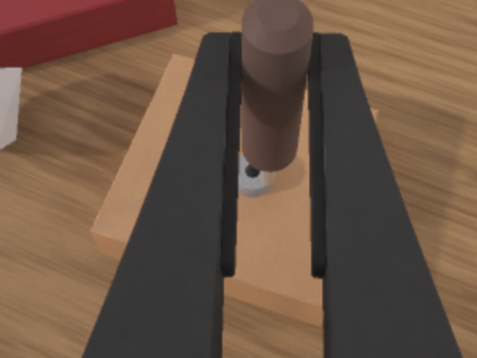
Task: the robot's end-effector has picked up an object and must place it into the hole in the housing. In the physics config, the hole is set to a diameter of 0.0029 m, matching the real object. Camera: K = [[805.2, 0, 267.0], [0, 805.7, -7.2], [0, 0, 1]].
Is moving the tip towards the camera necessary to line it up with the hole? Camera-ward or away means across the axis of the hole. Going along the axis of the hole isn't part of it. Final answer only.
No
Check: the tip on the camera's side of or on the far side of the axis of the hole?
Camera's side
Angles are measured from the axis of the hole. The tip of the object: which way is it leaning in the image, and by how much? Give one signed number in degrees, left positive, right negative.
2°
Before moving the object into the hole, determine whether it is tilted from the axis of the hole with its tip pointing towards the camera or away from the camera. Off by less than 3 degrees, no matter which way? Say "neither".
neither
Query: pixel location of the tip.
[266, 185]
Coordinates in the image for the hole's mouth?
[252, 170]
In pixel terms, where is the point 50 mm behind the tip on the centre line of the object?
[277, 28]
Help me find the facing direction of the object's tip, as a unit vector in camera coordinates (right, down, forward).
[-0.03, 0.59, 0.81]
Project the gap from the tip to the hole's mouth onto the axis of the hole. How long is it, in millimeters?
5.7 mm
